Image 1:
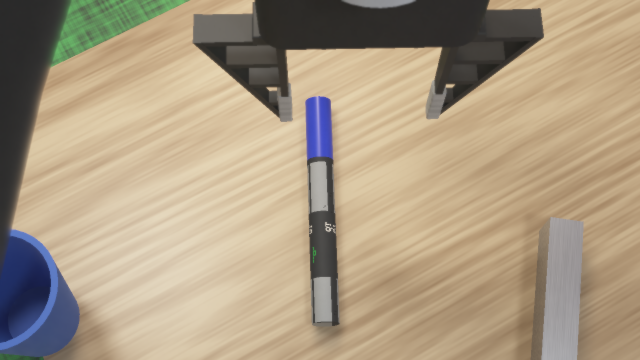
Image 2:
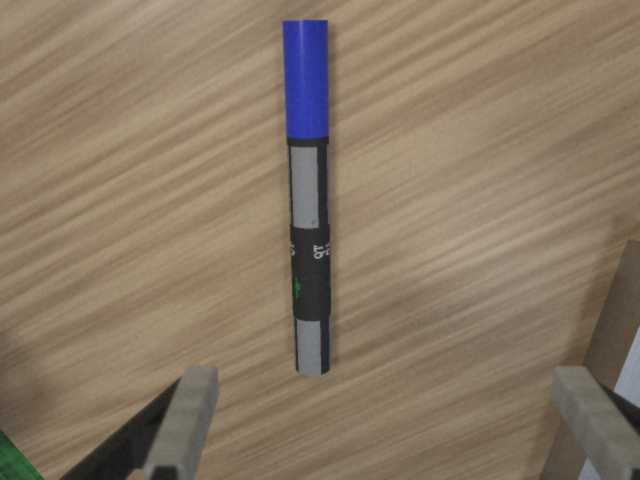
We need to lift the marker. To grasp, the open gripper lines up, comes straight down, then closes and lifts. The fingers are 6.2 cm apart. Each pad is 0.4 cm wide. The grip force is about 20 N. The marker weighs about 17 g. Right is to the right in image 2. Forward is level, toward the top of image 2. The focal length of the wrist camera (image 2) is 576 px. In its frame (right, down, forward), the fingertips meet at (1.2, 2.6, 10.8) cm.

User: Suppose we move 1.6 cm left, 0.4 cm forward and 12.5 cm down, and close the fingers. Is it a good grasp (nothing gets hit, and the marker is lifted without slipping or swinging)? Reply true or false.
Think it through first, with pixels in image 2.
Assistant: Open fingertips: (232, 189) and (391, 189)
Their height above the table: 0.7 cm
Way in: clear.
The fingers overlap it by 0.9 cm from their tips.
Width at the pads: 1.5 cm
Once gripped, the pads press on it head-on.
Weight: about 17 g
Center of mass: (309, 210), 0.8 cm horizontally from the middle of where it's gripped
The pads can hold that.
Answer: true

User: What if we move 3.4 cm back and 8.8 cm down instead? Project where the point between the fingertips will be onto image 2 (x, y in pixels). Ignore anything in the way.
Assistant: (356, 323)

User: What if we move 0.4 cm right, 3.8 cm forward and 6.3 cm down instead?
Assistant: (383, 124)

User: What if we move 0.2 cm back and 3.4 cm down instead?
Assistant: (370, 307)
